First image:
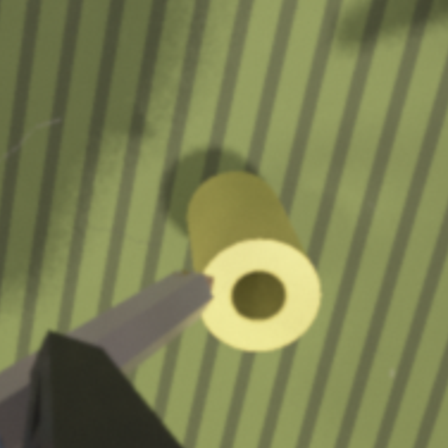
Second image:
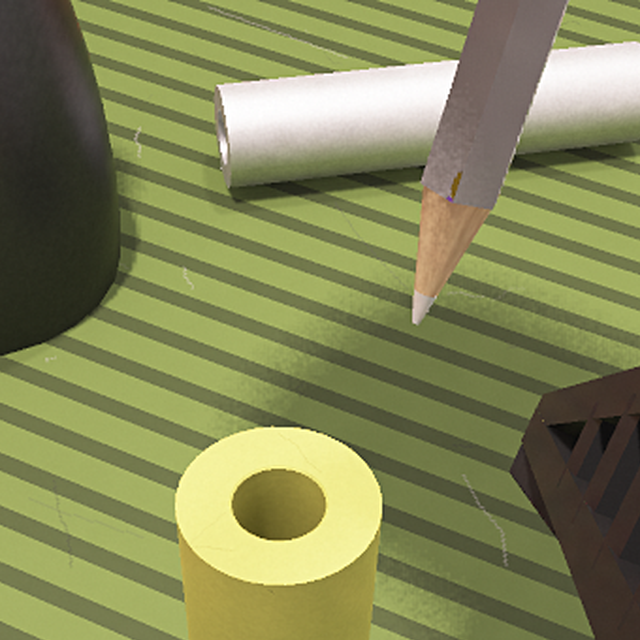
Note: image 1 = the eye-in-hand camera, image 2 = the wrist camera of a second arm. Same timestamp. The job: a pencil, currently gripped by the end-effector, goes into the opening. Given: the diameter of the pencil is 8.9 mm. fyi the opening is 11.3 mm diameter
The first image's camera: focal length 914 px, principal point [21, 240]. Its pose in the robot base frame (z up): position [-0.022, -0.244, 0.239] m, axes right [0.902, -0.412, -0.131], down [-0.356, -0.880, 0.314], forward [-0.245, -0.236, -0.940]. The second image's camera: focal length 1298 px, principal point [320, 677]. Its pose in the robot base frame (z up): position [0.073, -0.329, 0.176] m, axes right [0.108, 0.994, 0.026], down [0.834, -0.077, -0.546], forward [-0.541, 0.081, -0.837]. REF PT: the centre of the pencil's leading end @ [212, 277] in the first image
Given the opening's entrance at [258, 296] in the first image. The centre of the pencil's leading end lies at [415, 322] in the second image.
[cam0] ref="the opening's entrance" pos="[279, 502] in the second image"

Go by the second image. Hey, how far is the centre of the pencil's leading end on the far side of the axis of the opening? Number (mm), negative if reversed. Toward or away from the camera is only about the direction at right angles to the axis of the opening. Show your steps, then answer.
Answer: The second image: leading end at [415, 322], opening at [279, 502]
The first image: leading end at [212, 277], opening at [258, 296]
Let g be the gap along the axis, d the offset away from the second image's camera, and s the offset to the right in the second image
s ≈ 14.3 mm
In the second image it looks 19.4 mm out along the axis: 0.65 g + 0.76 d - 0.05 s = 19.4
In the first image it looks -6.9 mm across the axis (right is positive): -1.0 d + 0.08 s = -6.9
Solving: g = 21.5 mm, d = 8.0 mm
Answer: +8.0
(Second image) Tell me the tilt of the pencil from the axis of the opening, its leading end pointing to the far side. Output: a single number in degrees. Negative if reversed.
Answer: -17
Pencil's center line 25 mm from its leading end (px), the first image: [169, 306]
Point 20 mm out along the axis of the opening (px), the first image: [270, 336]
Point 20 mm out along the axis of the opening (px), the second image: [278, 378]
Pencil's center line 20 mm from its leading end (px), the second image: [477, 138]
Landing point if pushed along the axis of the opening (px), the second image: [400, 459]
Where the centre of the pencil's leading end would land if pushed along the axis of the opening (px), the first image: [205, 240]
